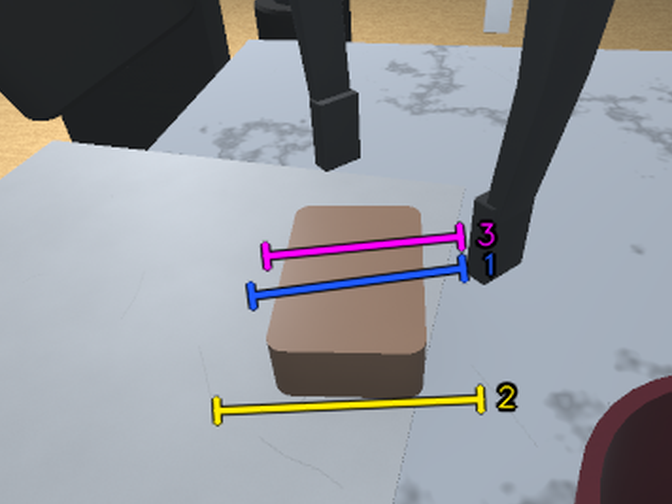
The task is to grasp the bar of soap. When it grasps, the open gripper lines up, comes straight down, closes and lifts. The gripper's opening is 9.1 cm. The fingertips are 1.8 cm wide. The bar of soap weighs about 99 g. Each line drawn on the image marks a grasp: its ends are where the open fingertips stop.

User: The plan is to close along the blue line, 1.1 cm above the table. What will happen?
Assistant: It's held firmly, and lifts cleanly.
